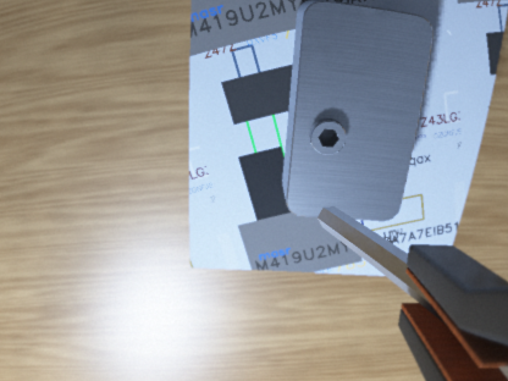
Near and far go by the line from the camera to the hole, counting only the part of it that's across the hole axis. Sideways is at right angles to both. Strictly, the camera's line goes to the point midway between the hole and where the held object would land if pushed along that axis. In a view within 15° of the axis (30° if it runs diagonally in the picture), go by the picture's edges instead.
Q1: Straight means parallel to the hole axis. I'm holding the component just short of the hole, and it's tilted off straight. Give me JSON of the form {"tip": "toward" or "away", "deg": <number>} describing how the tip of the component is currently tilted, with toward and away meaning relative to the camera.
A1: {"tip": "away", "deg": 3}
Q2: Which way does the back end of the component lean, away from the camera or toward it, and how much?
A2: Toward the camera, 3 degrees.
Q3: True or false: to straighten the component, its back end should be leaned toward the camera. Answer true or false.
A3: false
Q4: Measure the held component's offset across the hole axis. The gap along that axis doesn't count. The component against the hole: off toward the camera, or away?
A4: away
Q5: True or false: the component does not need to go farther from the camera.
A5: True
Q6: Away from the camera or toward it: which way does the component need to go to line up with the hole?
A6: toward
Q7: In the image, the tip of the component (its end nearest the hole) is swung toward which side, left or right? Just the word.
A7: left
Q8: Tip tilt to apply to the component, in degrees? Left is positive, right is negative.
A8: -17°
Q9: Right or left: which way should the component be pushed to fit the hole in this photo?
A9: It should be pushed to the right.
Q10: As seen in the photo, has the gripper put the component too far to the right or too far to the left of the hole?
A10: It has put it too far to the left.
